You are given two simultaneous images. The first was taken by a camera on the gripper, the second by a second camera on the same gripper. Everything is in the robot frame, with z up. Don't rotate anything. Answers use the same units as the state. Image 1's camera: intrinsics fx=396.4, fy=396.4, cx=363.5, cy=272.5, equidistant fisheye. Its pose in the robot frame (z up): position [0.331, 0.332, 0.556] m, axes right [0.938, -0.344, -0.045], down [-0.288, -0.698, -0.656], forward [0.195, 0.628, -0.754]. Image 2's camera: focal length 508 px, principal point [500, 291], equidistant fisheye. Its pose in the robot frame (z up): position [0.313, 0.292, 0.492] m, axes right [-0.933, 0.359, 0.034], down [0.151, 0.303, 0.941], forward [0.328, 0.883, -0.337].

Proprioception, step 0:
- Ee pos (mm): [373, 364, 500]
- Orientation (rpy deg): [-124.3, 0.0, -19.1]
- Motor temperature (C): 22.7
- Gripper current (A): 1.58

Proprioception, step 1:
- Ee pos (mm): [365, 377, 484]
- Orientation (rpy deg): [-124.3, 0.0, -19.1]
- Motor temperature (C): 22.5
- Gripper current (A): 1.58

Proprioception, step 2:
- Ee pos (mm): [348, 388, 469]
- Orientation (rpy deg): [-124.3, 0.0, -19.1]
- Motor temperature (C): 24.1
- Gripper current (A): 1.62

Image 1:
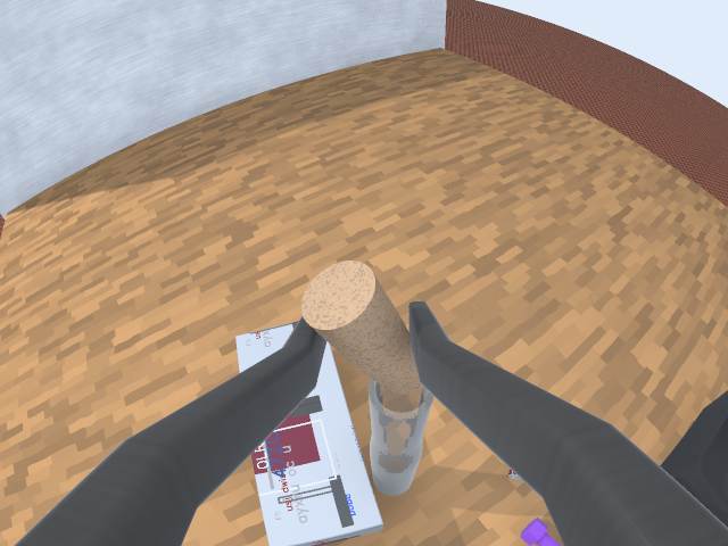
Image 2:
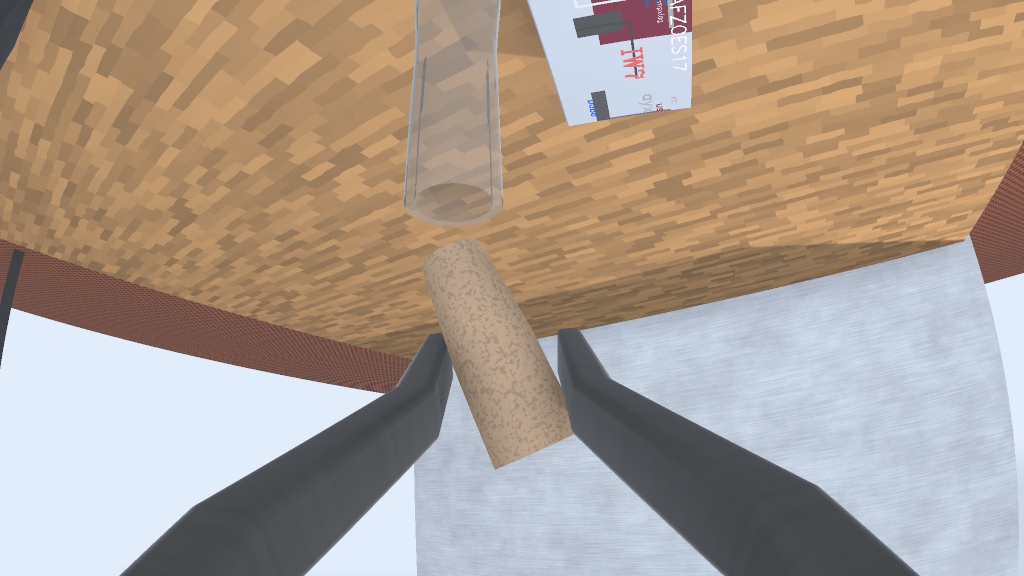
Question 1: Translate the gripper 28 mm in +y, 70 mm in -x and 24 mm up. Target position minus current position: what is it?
[-70, 28, 24]
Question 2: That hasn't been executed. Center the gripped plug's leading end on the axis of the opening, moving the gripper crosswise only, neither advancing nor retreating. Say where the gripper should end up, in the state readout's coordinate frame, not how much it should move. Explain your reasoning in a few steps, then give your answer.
Now at [348, 388, 469]
Move by [0, 1, 0]
x: 348 + 0 = 348
y: 388 + 1 = 389
z: 469 + 0 = 469
Answer: [348, 389, 469]
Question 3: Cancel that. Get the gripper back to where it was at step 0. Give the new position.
[373, 364, 500]
